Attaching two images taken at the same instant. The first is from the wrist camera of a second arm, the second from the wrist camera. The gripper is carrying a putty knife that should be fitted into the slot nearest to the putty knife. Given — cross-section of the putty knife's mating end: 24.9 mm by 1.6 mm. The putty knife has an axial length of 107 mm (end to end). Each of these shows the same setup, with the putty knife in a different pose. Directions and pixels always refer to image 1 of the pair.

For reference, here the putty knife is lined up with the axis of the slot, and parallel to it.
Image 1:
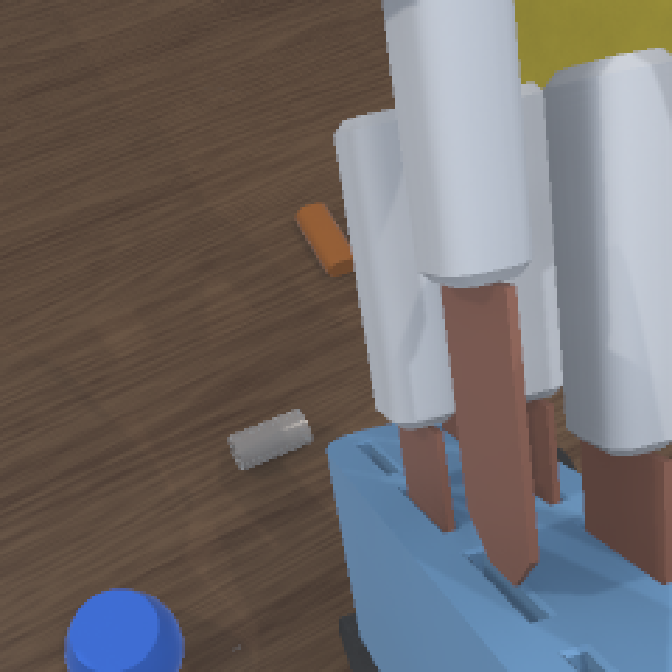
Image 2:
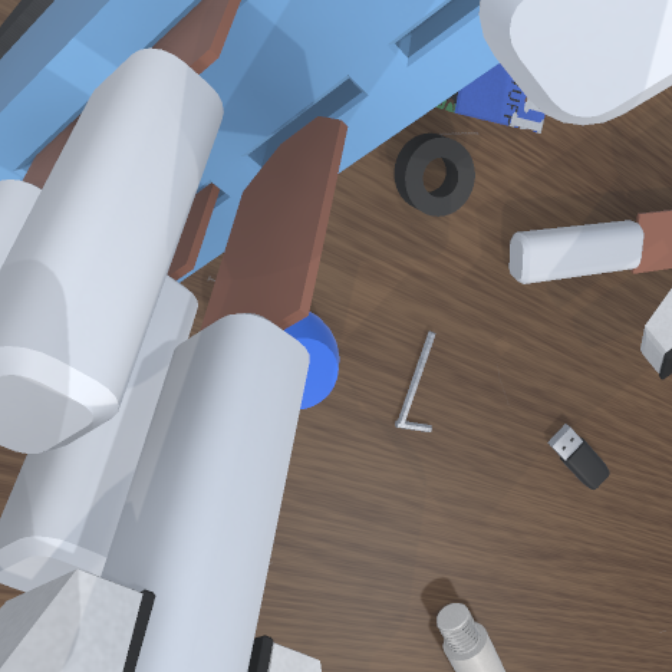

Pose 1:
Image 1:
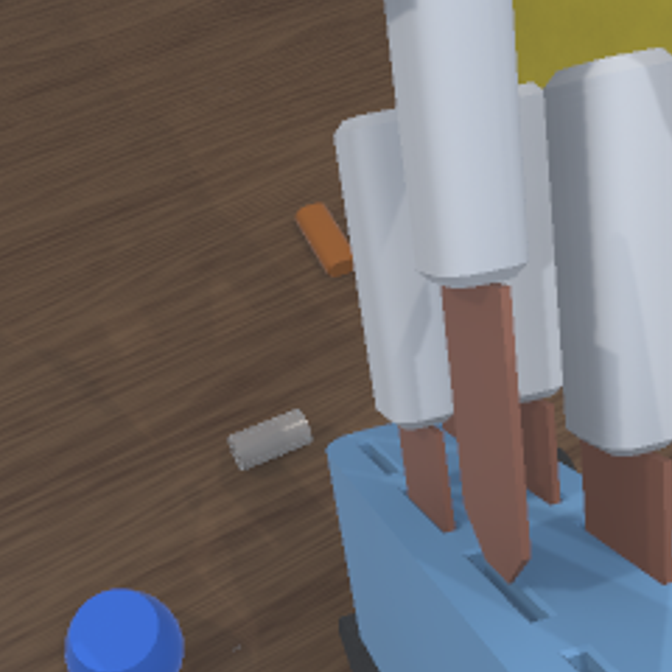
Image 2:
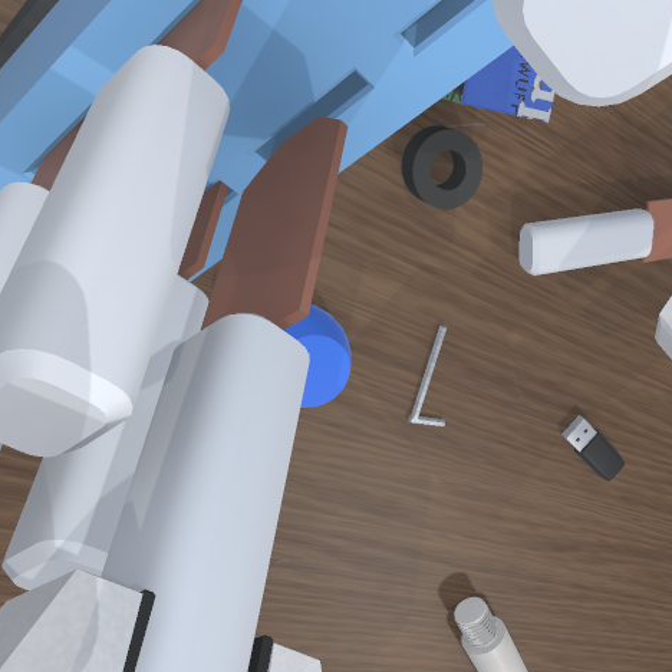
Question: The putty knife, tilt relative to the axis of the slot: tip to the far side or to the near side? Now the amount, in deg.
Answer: 0°

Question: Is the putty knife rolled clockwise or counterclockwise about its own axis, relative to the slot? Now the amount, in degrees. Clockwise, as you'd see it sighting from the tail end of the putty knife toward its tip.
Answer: clockwise, 1°

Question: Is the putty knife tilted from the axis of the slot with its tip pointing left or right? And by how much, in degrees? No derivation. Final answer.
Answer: left, 1°

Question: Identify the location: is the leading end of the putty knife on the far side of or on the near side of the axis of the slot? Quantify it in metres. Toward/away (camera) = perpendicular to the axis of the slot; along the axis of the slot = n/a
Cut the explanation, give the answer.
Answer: far side, 0.0019 m
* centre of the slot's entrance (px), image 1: (505,580)

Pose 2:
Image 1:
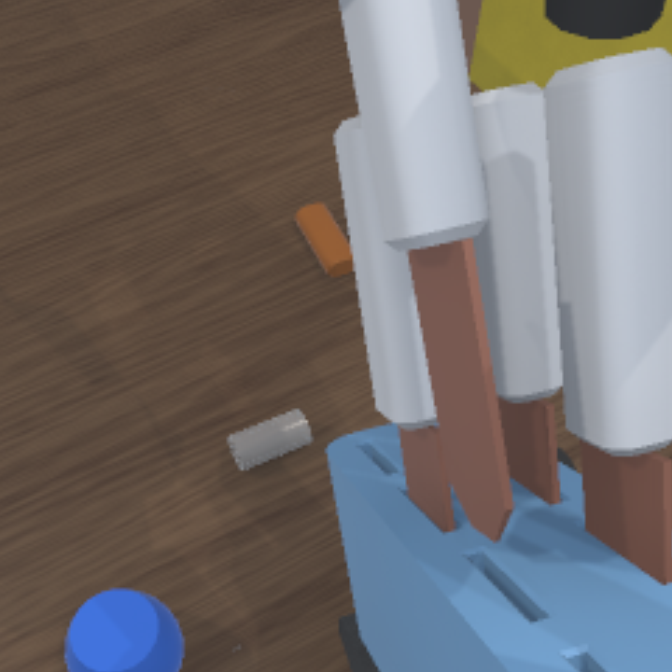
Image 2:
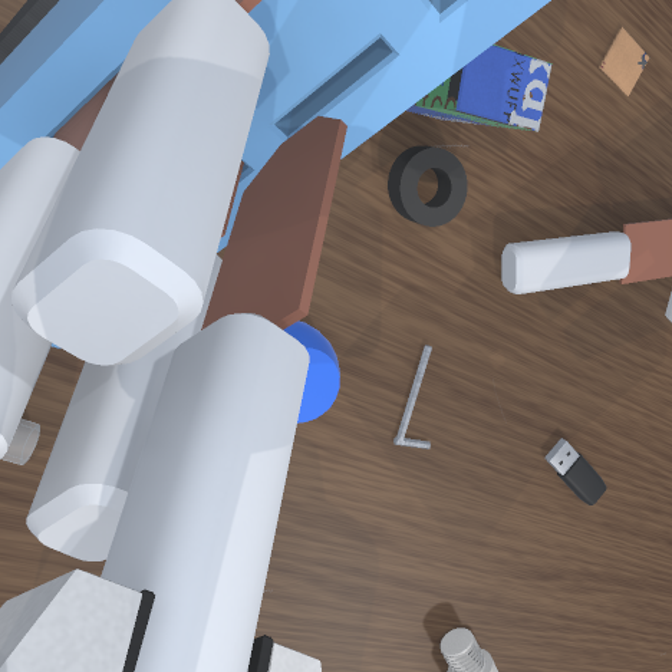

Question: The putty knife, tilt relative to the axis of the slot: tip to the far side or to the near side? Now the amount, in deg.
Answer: near side, 5°

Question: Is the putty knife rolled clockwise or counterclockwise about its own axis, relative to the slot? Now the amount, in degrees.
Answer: counterclockwise, 1°

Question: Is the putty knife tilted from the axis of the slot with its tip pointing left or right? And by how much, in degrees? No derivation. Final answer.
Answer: right, 3°

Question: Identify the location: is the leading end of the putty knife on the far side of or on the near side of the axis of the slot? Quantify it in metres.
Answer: far side, 0.0064 m
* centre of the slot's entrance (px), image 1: (505,580)

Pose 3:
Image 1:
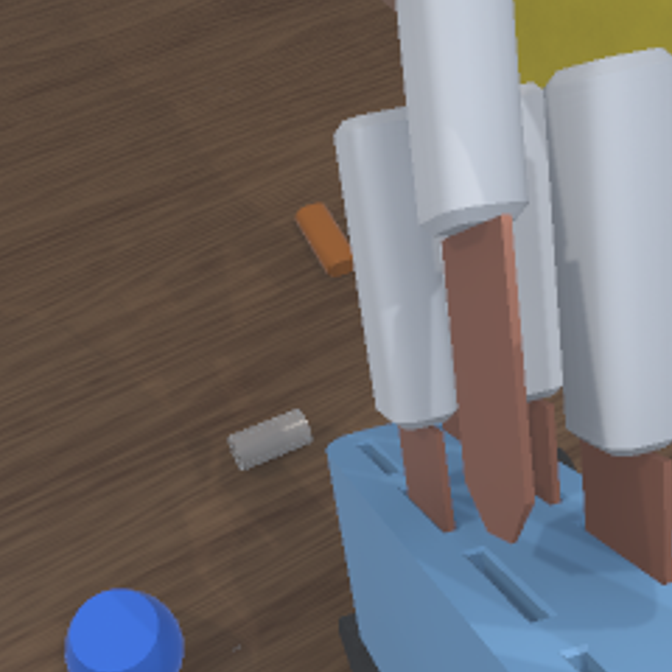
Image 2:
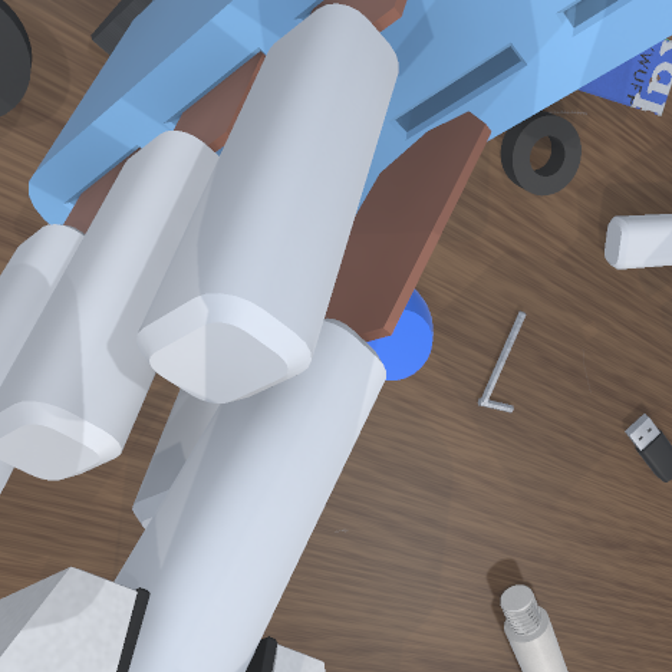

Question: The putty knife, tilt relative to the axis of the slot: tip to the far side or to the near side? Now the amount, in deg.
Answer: near side, 12°

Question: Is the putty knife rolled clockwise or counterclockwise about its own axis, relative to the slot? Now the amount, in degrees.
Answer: 0°

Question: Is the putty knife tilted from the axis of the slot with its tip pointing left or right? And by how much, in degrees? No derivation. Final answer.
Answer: left, 1°

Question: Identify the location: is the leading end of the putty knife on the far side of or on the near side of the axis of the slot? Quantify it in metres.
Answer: near side, 0.0002 m
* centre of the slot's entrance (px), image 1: (505,580)

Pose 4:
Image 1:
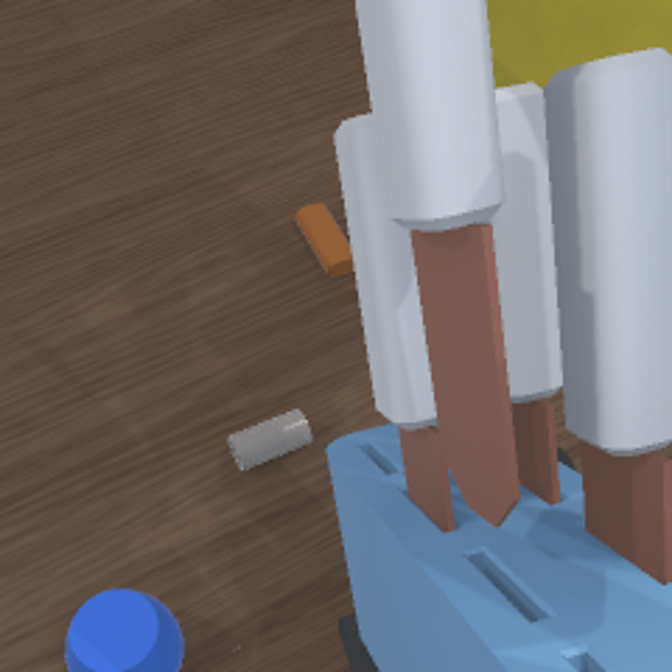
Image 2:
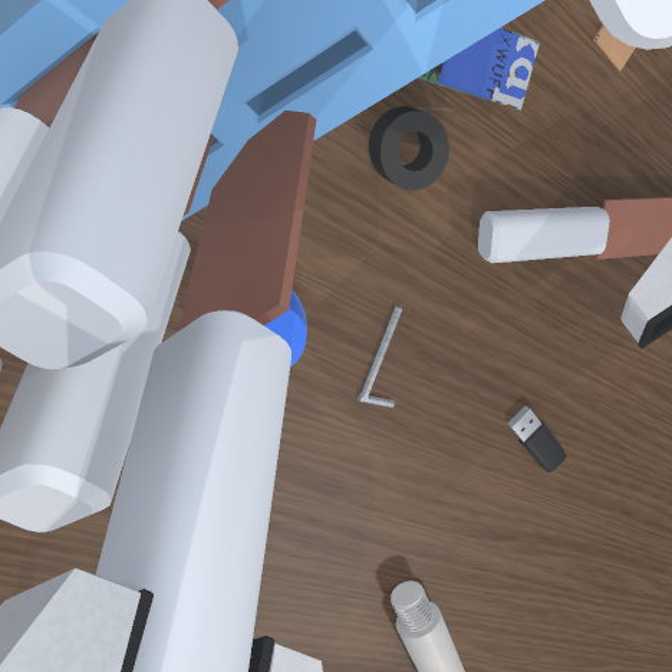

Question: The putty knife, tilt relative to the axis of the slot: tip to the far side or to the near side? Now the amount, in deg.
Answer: far side, 2°

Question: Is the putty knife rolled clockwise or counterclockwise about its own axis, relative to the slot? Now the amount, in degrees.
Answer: counterclockwise, 4°

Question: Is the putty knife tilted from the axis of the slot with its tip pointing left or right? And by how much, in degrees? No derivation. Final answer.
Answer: right, 1°

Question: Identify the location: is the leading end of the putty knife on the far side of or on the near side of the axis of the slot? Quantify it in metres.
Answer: far side, 0.0062 m
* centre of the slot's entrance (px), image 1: (505,580)
